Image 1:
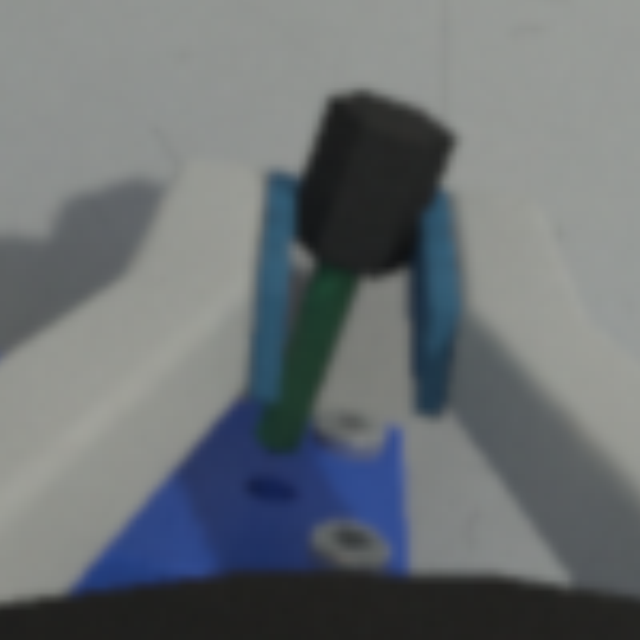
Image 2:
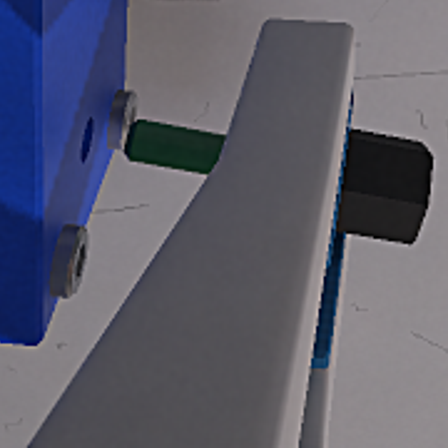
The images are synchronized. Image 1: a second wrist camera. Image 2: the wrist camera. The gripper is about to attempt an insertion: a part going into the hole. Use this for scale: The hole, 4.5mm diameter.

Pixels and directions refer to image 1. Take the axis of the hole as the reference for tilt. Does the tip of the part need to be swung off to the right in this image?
Yes.
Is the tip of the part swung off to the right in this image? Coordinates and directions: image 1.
No.
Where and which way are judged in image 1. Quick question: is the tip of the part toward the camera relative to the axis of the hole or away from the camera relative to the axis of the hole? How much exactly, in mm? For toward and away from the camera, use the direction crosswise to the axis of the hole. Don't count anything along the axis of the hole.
Away, 0.4 mm
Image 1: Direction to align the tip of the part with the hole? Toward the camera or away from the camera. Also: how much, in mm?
Toward, 0.4 mm
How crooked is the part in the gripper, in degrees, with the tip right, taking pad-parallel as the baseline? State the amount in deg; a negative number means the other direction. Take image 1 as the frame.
-13
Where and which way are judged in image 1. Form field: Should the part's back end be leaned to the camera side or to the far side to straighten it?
The back end should be leaned 3° to the camera side.
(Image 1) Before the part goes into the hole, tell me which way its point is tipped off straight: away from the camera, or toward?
Toward
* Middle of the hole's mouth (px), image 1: (271, 489)
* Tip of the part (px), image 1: (274, 447)
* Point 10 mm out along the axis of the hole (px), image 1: (293, 387)
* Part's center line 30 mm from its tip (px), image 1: (390, 126)
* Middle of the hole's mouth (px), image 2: (87, 140)
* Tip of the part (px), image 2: (126, 138)
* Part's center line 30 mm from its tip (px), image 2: (410, 190)
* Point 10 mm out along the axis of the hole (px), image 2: (185, 151)
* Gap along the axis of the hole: 3.9 mm
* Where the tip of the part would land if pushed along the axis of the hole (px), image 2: (88, 134)
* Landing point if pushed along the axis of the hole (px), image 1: (266, 486)
